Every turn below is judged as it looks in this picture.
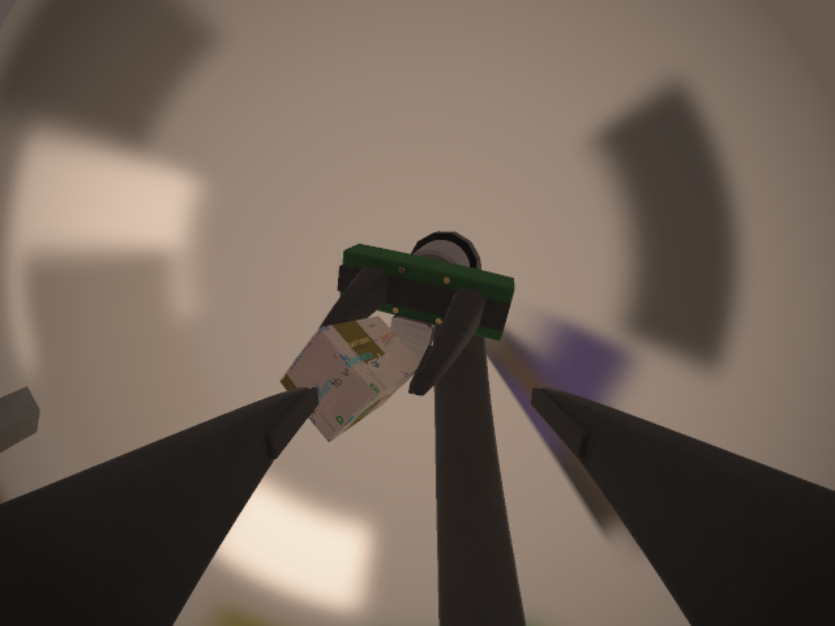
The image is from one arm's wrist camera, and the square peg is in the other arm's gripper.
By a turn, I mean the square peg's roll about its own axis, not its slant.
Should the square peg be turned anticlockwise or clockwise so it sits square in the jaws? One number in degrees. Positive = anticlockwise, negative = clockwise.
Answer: 31
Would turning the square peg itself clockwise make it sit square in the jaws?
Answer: No
